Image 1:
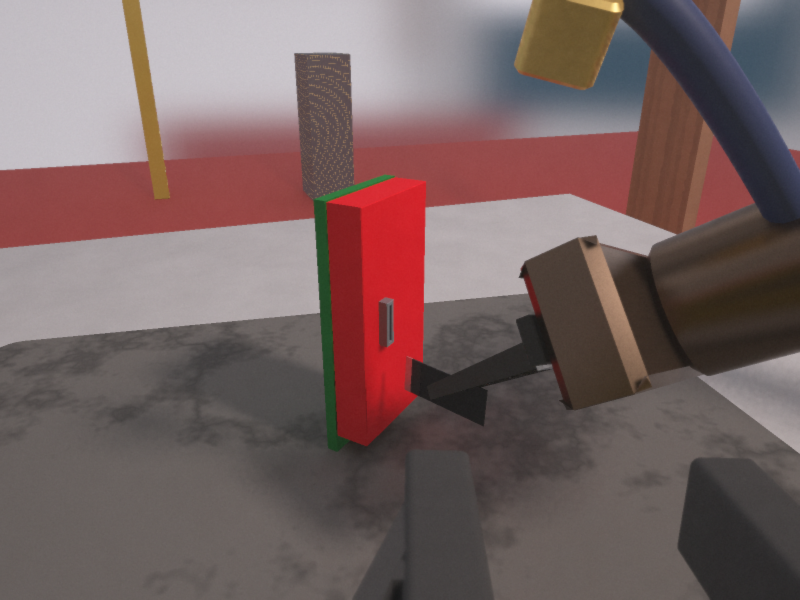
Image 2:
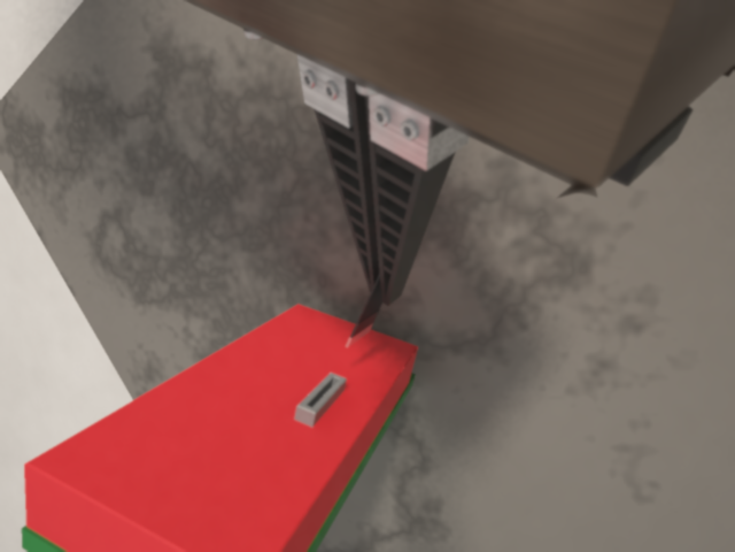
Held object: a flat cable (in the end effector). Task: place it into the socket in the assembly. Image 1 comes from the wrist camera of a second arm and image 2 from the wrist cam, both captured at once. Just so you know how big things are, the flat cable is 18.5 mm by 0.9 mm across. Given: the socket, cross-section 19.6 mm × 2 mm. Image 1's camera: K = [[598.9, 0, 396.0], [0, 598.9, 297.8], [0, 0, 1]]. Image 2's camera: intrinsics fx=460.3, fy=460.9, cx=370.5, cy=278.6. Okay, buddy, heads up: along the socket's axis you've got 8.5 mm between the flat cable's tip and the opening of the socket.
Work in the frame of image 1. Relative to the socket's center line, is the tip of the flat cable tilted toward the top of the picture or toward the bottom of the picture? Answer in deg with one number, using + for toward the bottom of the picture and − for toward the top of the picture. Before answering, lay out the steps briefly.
Tip at (405,372)
30 mm back along its center line: (453,394)
If it were straight, that would be at (460,388)
The difference has a component of 6.5 px toward the bottom of the picture
At about 2.12 px/mm, that's 6.5 / 2.12 = 3.1 mm
Its rear end leans asin(3.1 / 30) = 6° that way, so its tip points toward the top of the picture
So: -6

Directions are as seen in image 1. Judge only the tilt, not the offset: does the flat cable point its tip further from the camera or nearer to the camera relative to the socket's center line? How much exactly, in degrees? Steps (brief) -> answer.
If it were straight, the flat cable would be seen about 65° from end-on
It's seen about 55° from end-on
Its rear end leans 65 - 55 = 10° nearer to the camera, so its tip points further from the camera
So: further, 10 degrees

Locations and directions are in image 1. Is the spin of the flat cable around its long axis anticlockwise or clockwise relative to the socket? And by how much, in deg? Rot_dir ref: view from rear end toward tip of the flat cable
clockwise, 4 degrees

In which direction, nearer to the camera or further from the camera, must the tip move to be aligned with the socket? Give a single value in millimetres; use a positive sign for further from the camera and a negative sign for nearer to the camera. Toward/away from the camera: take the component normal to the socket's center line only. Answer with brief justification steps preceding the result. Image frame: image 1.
Image 1: tip at (405,372), socket at (390,323)
Image 2: tip at (358,338), socket at (323,390)
Let g be the gap along the axis, d the offset away from image 1's camera, and s the offset downward in image 1
s ≈ 21.5 mm
In image 1 it looks 13.4 mm out along the axis: 0.89 g + 0.46 d - 0.02 s = 13.4
In image 2 it looks 8.3 mm across the axis (right is positive): -0.62 d + 0.78 s = 8.3
Solving: g = 8.5 mm, d = 13.7 mm
So: -13.7

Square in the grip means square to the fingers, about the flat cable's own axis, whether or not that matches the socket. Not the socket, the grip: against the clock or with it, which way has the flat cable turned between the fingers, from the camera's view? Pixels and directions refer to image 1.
against
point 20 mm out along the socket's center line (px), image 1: (426,332)
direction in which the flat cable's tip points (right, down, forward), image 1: [-0.74, -0.26, 0.62]
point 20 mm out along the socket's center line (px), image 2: (335,334)
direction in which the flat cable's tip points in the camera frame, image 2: [-0.39, 0.85, 0.37]
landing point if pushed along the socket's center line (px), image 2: (353,359)
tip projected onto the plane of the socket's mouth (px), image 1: (391,368)

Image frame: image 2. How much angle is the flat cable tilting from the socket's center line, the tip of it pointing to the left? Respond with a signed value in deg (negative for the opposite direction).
+11

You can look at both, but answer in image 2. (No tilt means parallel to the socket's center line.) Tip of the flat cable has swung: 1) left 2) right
1
